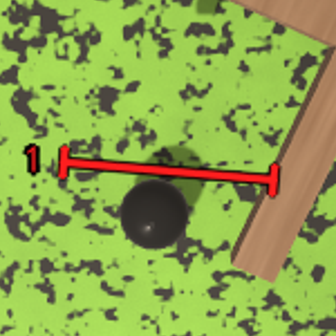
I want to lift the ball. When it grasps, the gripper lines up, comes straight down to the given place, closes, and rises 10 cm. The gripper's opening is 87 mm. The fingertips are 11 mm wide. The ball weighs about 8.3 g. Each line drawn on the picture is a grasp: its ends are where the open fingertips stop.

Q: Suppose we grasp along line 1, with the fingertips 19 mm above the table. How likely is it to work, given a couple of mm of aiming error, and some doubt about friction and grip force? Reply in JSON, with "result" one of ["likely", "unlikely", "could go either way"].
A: {"result": "unlikely"}
